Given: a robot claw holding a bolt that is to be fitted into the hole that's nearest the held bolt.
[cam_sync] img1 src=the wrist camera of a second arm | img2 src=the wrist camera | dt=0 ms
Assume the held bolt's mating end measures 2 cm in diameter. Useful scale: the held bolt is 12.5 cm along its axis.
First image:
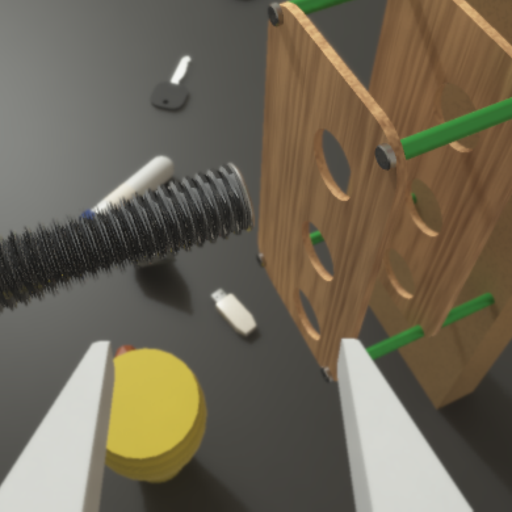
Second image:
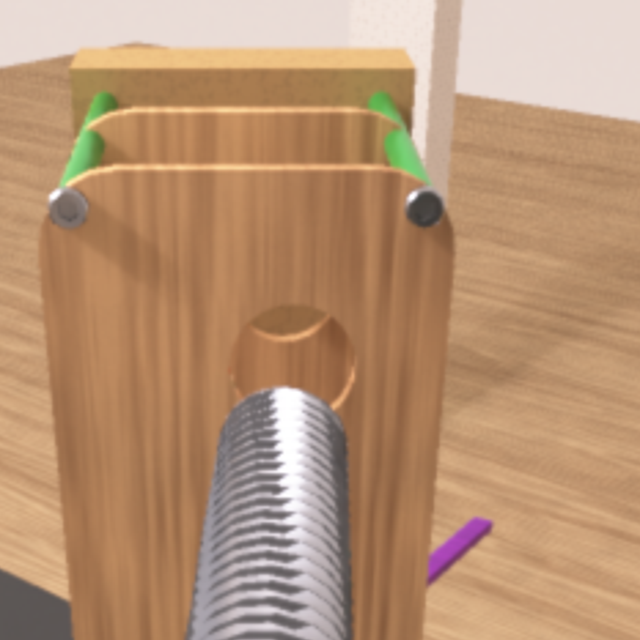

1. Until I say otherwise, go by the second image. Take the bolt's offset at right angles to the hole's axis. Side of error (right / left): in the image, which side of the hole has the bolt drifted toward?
Left

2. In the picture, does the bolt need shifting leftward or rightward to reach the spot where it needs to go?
It needs shifting rightward.

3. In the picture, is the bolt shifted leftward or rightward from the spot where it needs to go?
It's shifted leftward.

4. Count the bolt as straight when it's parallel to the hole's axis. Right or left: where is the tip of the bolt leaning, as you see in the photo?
right

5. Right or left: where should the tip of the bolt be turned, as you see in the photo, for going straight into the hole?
left

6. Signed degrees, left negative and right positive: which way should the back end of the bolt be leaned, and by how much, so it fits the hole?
+3°

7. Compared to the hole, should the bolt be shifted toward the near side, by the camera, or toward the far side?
Toward the near side, 2.1 mm.
